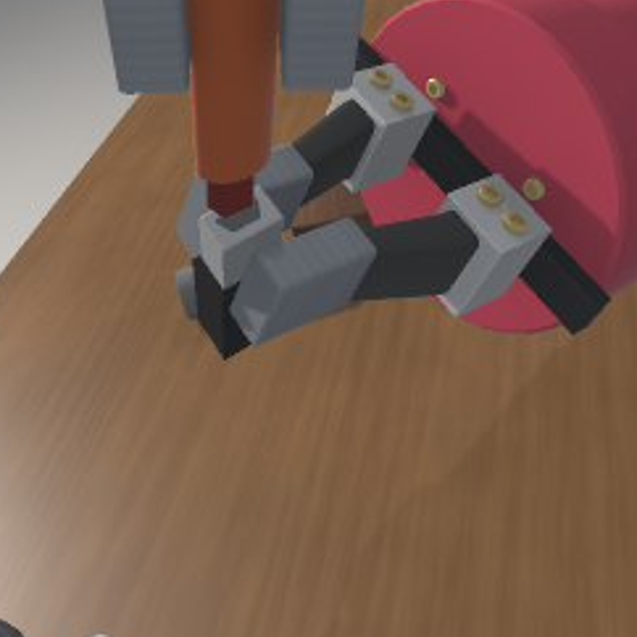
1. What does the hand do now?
Turn the held part 4.6° anticlockwise, as seen from its back end. Shift the held part 1.4 mm to the right and 0.6 mm away from the viewer. Then guide it straight in.
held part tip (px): [233, 204]
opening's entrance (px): [241, 216]
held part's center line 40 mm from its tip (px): [233, 58]
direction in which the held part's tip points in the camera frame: [-0.02, 0.62, 0.79]
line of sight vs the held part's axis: 32.5°
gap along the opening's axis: 5.4 mm
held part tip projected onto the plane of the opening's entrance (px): [233, 219]
